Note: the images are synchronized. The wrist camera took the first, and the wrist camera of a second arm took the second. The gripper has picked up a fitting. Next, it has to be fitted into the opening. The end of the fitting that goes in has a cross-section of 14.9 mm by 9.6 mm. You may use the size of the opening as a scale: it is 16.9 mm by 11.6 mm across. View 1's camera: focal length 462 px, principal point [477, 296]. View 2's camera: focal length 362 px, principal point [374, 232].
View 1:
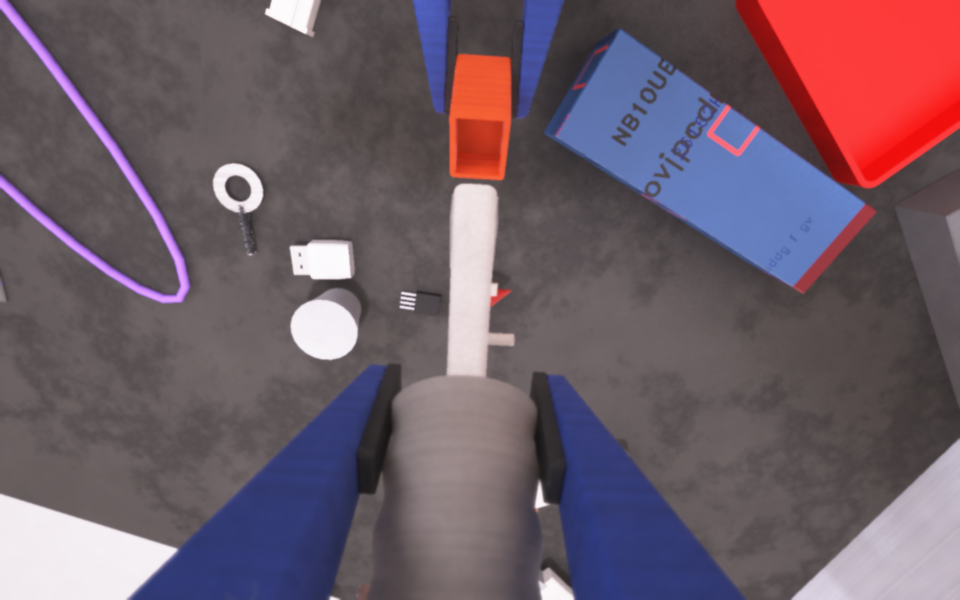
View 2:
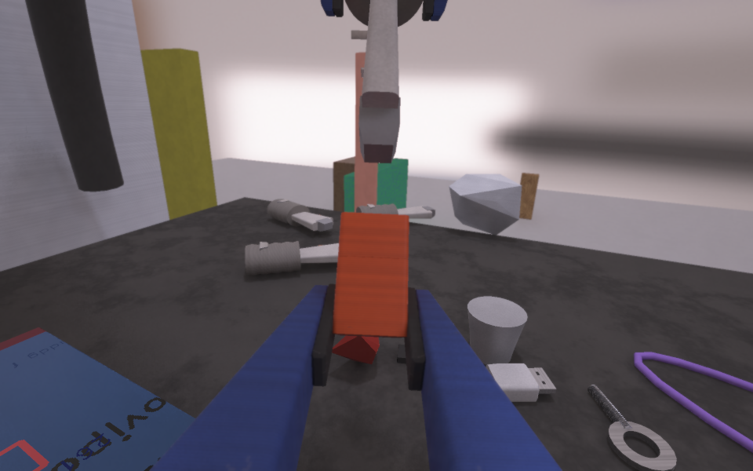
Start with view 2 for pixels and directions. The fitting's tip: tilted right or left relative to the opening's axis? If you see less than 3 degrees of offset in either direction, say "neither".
neither

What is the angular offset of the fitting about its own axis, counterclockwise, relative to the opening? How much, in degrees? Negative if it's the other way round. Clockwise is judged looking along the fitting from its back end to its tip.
0

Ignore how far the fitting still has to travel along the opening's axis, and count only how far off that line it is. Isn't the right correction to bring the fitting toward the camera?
Yes

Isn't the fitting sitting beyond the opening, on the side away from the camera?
Yes

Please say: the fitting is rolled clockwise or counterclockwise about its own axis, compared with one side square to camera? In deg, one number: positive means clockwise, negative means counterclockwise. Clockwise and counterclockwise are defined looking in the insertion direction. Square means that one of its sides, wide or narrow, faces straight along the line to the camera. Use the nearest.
0

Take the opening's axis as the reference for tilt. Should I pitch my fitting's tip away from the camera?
No.

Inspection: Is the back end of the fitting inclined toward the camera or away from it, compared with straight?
The back end is inclined 5° toward the camera.

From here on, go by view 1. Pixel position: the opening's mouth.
[478, 148]

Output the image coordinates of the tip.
[474, 209]

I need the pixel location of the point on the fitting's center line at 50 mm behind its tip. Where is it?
[463, 422]

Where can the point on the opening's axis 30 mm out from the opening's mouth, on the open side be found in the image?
[472, 244]

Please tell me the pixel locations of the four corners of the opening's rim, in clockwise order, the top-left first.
[455, 117], [505, 121], [499, 176], [454, 173]

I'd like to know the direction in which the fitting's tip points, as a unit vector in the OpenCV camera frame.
[0.03, -0.80, 0.60]

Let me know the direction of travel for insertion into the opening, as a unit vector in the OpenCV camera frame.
[0.04, -0.84, 0.53]

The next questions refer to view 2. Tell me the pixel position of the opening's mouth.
[374, 227]

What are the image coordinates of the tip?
[378, 154]

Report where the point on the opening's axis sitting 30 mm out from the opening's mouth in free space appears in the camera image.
[379, 115]

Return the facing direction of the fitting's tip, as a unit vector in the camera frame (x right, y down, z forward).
[-0.03, 0.98, -0.21]

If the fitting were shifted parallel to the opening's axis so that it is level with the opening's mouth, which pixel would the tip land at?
[374, 228]

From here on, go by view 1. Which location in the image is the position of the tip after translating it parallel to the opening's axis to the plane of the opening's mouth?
[478, 151]
